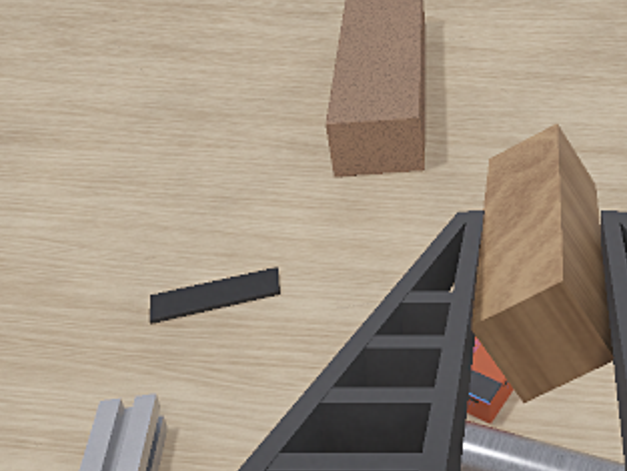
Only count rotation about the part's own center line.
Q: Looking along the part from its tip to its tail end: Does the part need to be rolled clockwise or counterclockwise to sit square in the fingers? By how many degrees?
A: counterclockwise, 29.9 deg
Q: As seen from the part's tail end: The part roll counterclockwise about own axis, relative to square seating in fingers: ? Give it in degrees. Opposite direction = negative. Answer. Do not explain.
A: 29.9
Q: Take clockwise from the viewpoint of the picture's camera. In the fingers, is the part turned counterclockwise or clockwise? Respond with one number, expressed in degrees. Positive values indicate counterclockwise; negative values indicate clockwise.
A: 29.9
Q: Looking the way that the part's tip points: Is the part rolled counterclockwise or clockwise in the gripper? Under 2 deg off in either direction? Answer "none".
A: counterclockwise
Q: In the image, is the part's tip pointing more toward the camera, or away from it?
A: away
